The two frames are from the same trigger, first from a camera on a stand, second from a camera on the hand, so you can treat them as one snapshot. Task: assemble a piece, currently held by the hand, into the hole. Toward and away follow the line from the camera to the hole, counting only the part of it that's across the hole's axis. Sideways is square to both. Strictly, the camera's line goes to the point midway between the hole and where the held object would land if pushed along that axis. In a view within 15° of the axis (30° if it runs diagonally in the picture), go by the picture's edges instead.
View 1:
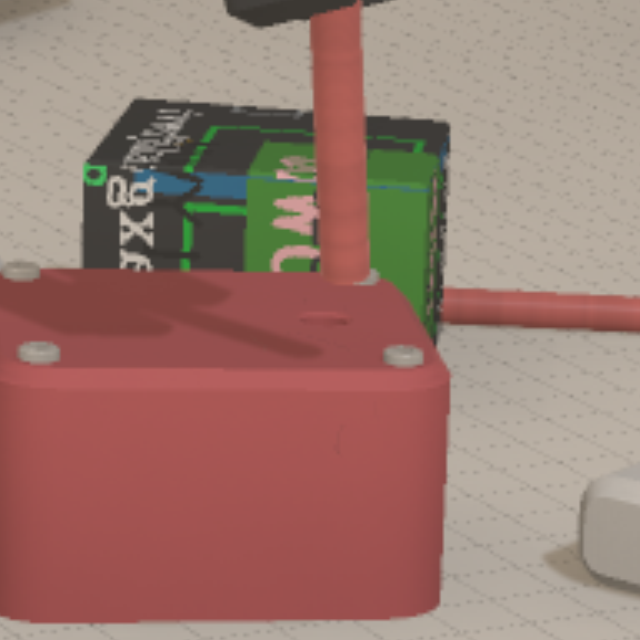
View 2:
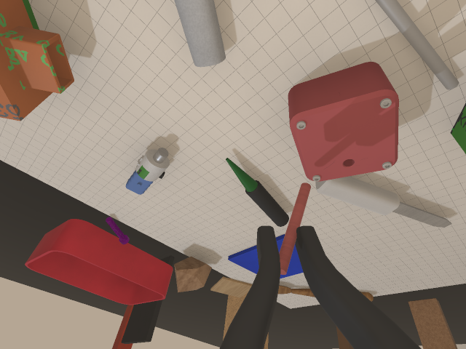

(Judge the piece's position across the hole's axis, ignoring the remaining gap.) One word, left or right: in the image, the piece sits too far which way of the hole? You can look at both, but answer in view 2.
left
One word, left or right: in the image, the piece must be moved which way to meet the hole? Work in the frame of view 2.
right
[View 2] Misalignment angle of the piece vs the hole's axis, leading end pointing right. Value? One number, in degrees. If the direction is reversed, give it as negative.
16
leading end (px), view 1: (345, 272)
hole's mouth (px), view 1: (324, 318)
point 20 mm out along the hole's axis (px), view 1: (330, 144)
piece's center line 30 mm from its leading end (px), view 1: (335, 17)
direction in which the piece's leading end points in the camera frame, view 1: [-0.07, 0.83, 0.55]
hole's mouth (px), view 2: (349, 163)
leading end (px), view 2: (306, 186)
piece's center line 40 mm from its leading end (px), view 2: (285, 252)
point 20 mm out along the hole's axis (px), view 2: (357, 193)
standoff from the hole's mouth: 11.1 mm
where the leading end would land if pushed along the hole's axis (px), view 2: (304, 170)
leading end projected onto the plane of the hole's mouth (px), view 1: (341, 373)
